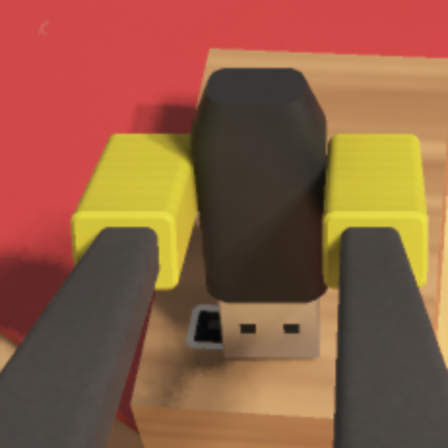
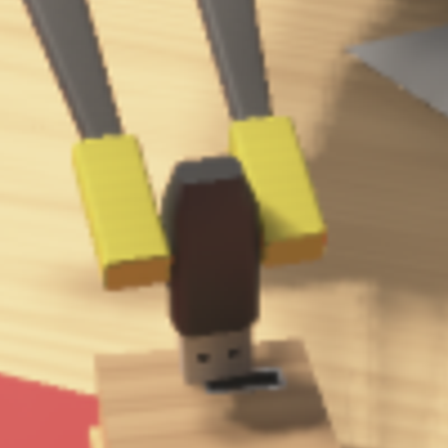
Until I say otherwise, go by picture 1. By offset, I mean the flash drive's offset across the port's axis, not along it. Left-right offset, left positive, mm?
-3.2 mm

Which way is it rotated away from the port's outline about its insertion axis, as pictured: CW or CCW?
CCW

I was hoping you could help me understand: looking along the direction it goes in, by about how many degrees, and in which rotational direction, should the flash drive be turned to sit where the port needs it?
6° clockwise

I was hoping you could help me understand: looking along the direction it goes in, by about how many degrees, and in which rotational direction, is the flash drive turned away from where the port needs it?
6° counterclockwise

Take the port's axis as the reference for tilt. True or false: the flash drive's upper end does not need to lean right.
true

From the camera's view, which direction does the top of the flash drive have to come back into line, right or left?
Left

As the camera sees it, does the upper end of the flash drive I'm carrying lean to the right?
Yes

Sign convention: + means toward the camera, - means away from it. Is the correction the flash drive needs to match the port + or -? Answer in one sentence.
The correction is -.

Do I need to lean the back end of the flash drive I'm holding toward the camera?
Yes.

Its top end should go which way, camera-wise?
Toward the camera.
